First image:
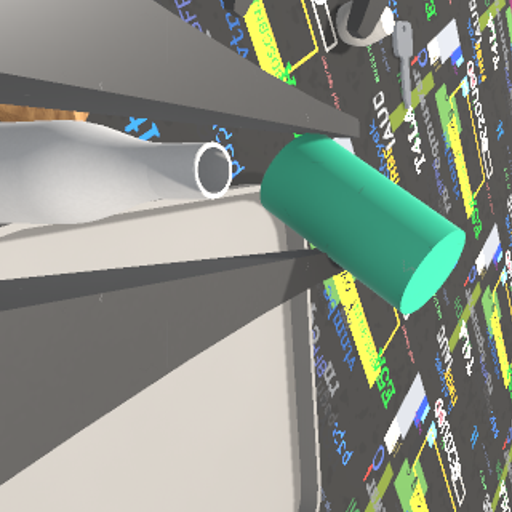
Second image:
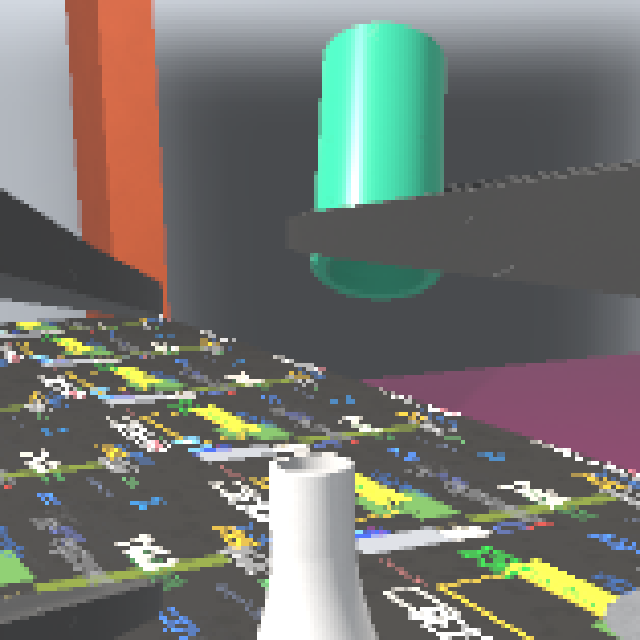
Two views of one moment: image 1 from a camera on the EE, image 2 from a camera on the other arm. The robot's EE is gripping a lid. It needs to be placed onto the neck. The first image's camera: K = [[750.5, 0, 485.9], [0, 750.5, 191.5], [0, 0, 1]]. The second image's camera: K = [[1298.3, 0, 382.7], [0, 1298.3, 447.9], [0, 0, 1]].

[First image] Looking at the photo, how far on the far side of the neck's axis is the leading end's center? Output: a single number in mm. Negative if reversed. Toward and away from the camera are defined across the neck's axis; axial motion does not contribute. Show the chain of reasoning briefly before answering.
The first image: leading end at (295, 171), neck at (214, 170)
The second image: leading end at (377, 271), neck at (311, 463)
Let g be the gap along the axis, d the offset away from the first image's camera, and s the offset downward in the first image
s ≈ 0.3 mm
In the first image it looks 12.8 mm out along the axis: 0.77 g + 0.64 d = 12.8
In the second image it looks 8.7 mm across the axis (right is positive): -1.0 d + 0.09 s = 8.7
Solving: g = 23.8 mm, d = -8.7 mm
So: -8.7

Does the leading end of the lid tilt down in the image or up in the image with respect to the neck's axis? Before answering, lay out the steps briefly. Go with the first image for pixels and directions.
Leading end at (295, 171)
30 mm back along its center line: (432, 271)
If it were straight, that would be at (459, 169)
The difference has a component of 101.9 px down in the image
At about 6.39 px/mm, that's 101.9 / 6.39 = 15.9 mm
Its tail end leans asin(15.9 / 30) = 32° that way, so its leading end points up in the image
So: up
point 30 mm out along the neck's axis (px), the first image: (352, 168)
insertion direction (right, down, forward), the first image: [-0.94, 0.00, 0.34]
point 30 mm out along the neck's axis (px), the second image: (304, 223)
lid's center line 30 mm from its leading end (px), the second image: (384, 64)
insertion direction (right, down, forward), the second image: [0.02, 0.98, 0.22]
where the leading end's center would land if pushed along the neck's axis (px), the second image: (380, 462)
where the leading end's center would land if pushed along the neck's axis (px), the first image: (181, 172)
